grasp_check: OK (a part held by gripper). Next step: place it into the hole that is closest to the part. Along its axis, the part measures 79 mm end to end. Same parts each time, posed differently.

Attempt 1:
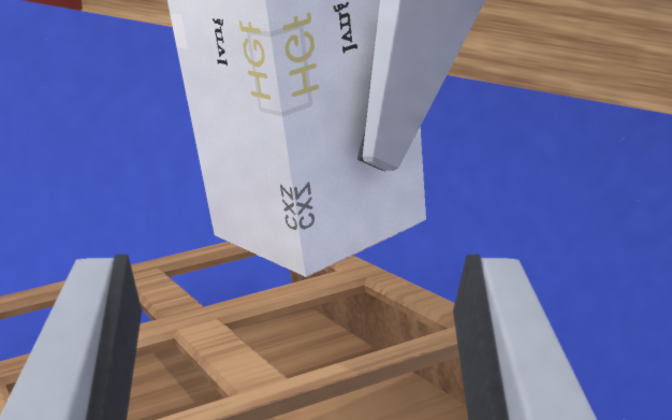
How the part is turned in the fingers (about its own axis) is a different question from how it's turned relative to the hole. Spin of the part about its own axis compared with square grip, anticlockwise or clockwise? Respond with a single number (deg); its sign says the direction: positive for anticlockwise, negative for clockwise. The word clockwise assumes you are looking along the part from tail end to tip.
-4
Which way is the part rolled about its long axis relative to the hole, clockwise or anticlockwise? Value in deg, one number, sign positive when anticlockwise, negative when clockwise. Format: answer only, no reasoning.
12
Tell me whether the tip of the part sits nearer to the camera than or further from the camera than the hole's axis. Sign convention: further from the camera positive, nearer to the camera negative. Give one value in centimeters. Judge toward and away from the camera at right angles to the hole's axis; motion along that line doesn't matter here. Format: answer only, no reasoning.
0.26
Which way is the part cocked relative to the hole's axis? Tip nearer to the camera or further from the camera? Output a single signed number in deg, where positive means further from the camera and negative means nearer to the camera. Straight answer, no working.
8
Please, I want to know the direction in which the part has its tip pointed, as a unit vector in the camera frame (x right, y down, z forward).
[0.13, 0.86, 0.50]

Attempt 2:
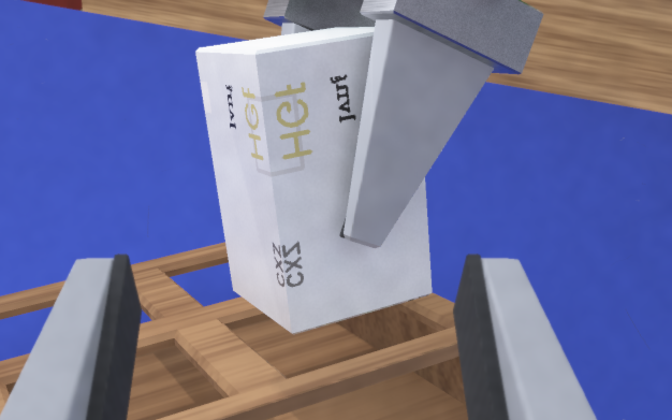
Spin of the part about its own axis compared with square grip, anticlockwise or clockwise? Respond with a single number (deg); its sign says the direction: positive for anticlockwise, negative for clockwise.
0
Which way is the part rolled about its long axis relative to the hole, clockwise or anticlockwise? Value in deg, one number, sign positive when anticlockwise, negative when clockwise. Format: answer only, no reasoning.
0
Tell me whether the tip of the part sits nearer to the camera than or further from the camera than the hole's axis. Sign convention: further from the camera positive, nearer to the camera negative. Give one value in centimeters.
0.00
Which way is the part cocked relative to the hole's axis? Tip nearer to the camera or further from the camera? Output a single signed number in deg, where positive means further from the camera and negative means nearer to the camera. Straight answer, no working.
0
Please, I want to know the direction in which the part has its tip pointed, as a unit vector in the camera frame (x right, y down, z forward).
[0.12, 0.92, 0.38]

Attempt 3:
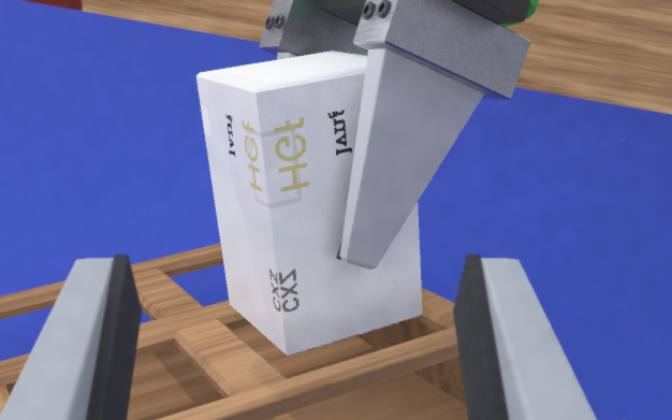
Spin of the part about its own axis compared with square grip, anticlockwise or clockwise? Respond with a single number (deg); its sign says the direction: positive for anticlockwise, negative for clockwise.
0
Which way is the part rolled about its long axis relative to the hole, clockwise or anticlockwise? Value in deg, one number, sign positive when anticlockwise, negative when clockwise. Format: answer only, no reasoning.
0
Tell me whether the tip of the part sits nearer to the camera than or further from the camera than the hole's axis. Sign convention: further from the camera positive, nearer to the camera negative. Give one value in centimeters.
0.62
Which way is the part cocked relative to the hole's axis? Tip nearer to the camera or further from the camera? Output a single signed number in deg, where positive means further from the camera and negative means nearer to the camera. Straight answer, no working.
3
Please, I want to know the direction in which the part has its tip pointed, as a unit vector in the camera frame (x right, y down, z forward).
[0.10, 0.90, 0.42]

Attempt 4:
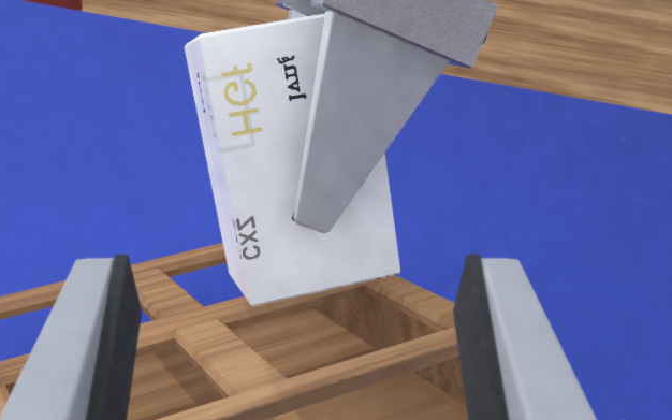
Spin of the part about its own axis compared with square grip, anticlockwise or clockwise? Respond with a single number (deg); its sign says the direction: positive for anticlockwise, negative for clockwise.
4
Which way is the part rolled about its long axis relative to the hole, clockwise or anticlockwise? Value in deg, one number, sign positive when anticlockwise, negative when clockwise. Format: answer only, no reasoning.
-12
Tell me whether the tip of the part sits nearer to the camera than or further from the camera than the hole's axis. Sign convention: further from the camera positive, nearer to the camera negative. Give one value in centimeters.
1.03
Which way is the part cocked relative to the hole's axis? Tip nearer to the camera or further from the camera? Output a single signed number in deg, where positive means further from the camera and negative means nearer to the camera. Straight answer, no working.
-5
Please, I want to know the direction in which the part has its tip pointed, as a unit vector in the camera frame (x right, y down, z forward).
[0.17, 0.94, 0.30]

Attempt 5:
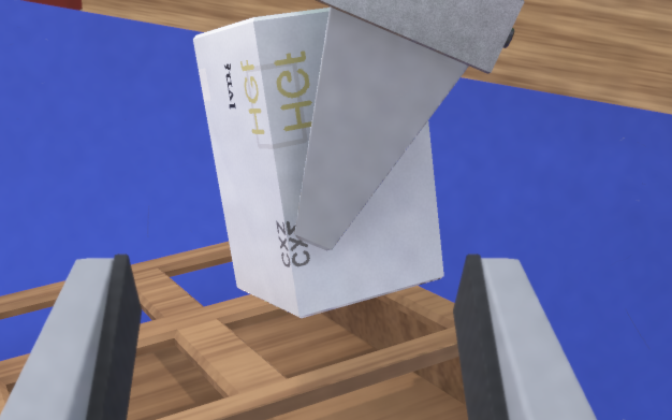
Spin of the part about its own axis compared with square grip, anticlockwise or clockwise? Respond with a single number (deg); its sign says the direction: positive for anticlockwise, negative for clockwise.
32
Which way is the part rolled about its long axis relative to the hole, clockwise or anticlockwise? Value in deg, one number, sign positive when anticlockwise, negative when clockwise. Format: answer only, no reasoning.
1
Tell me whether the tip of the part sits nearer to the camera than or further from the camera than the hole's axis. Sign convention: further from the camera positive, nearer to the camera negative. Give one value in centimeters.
-0.84
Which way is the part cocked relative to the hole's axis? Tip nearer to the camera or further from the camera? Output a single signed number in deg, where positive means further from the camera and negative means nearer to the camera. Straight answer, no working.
-5
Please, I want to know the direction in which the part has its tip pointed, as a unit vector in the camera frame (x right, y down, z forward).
[0.15, 0.94, 0.30]

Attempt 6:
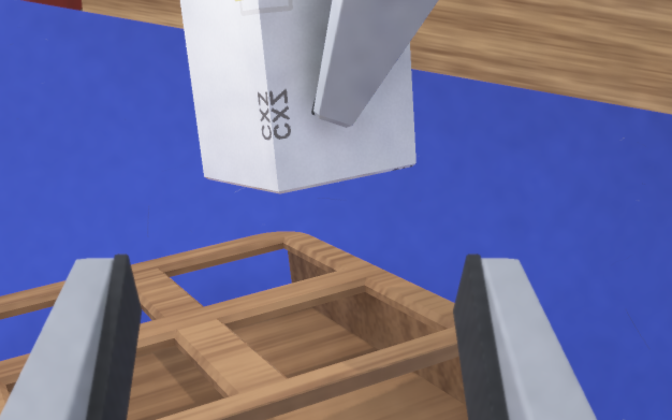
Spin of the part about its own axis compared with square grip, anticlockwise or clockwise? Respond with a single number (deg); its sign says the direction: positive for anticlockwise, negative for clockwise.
12
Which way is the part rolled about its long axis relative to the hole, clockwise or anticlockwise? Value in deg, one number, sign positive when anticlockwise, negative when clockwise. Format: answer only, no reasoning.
7
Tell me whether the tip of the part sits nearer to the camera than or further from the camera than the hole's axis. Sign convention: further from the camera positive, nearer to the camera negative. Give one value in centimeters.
0.42
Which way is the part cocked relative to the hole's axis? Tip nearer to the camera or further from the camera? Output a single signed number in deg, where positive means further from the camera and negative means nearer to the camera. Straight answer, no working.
-3
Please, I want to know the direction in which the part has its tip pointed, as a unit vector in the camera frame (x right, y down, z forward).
[0.10, 0.94, 0.33]

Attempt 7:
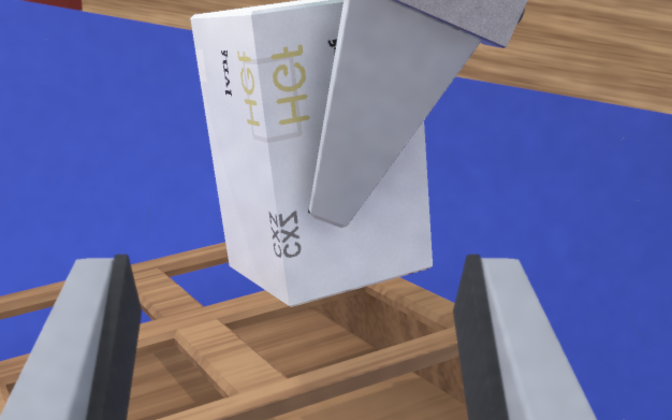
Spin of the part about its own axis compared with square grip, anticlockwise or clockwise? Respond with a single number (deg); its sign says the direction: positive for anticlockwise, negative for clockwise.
20
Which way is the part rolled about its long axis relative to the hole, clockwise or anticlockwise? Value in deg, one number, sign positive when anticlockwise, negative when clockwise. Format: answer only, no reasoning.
0
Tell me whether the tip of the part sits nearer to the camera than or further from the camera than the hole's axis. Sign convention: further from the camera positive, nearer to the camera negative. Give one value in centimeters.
-0.25
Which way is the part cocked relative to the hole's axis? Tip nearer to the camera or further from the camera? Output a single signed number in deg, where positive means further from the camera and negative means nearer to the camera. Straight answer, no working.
0
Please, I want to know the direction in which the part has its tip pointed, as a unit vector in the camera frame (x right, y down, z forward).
[0.12, 0.92, 0.38]

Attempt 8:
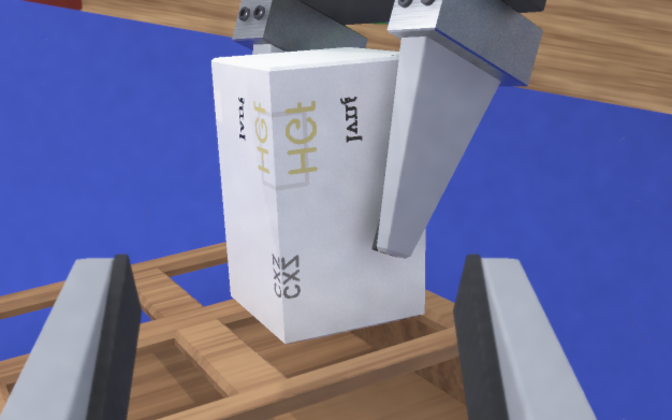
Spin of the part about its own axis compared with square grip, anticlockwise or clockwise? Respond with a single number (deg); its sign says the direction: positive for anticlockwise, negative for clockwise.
-16
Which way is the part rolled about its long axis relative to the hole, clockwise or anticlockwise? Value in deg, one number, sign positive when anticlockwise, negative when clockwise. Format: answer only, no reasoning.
-1
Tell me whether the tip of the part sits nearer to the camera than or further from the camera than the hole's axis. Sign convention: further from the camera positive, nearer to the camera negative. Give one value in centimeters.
0.37
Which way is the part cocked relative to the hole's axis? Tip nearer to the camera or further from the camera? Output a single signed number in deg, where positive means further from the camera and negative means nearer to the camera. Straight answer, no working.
0
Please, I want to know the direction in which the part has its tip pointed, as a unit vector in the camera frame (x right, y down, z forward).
[0.05, 0.92, 0.38]
